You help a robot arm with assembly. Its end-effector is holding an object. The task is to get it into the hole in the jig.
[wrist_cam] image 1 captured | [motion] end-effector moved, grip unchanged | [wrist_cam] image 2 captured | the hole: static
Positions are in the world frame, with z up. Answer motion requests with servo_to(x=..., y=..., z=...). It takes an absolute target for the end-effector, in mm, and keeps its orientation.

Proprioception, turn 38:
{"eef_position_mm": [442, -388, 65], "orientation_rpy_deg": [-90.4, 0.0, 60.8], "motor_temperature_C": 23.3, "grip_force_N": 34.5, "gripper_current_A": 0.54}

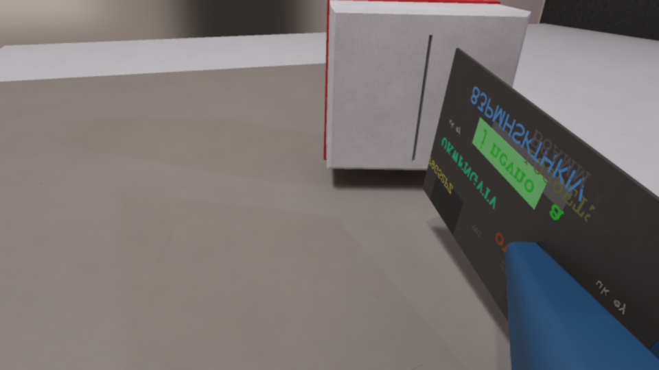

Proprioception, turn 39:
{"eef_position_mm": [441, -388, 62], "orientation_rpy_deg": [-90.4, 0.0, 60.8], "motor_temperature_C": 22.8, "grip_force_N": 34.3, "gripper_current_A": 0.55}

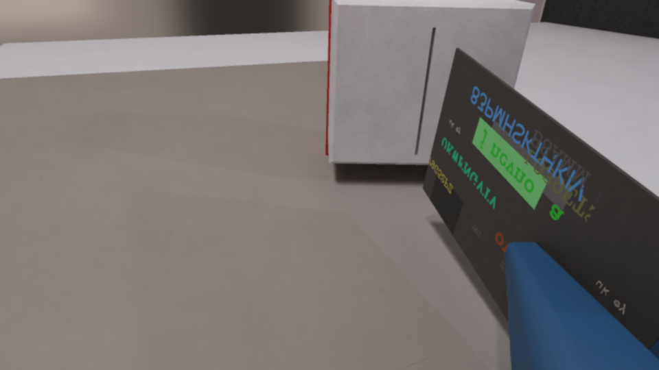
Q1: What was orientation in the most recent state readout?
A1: [-90.4, 0.0, 60.8]
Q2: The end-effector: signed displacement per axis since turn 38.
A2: [-1, 0, -3]
